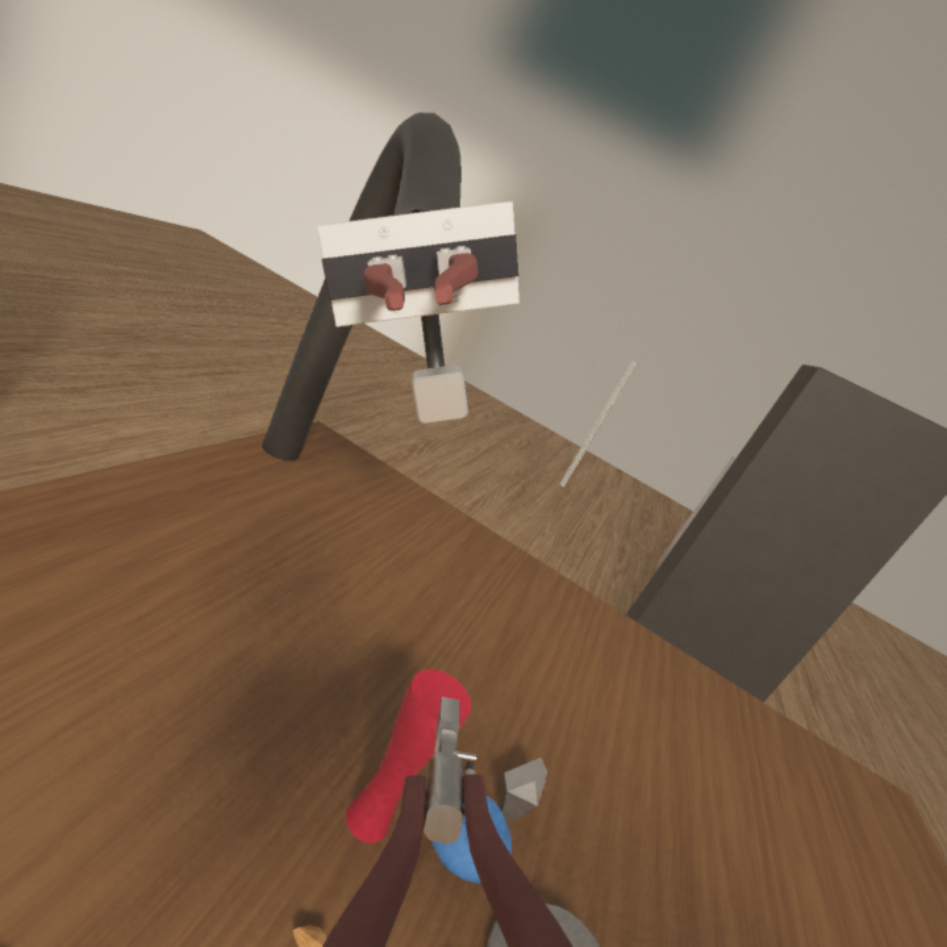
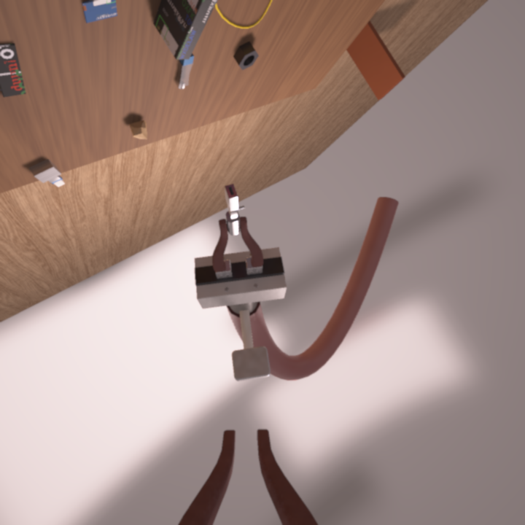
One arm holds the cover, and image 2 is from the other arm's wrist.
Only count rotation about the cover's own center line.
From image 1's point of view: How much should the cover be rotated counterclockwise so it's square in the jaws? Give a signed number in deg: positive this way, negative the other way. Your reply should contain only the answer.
10
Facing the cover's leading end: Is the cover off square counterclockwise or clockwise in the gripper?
Counterclockwise
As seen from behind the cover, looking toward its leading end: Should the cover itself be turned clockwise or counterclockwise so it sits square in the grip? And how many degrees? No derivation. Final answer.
10 deg counterclockwise
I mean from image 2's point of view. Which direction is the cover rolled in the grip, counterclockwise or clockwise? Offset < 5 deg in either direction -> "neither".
Counterclockwise
